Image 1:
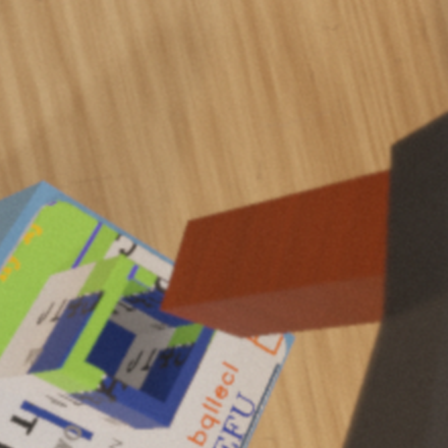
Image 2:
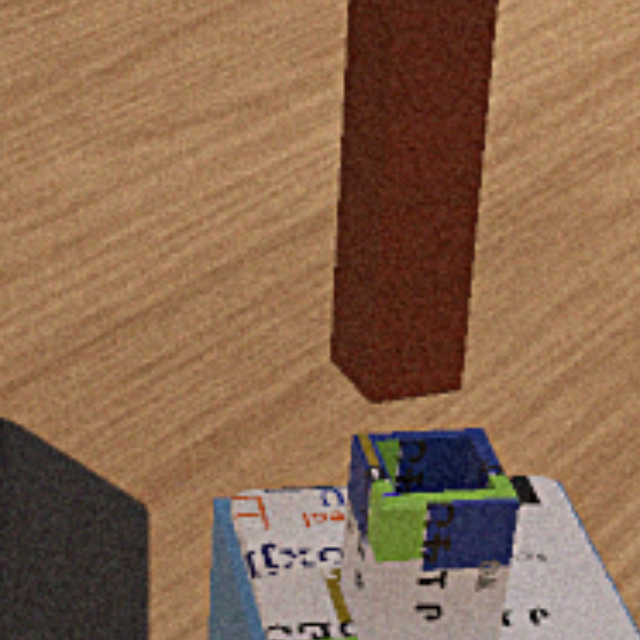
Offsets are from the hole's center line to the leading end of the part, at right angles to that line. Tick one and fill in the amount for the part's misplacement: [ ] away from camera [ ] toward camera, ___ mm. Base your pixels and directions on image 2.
Toward camera, 2.9 mm

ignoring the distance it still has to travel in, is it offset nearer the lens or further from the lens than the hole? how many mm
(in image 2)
nearer the lens, 2.9 mm

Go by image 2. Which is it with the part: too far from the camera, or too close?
Too close to the camera, 2.9 mm.

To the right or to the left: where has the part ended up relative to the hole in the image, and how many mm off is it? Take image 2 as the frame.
To the left, 5.3 mm

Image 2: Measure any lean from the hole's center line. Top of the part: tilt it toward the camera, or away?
Toward

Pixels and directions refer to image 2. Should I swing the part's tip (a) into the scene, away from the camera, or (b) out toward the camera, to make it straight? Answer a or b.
a

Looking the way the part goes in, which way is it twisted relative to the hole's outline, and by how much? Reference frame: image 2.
Counterclockwise, 11°
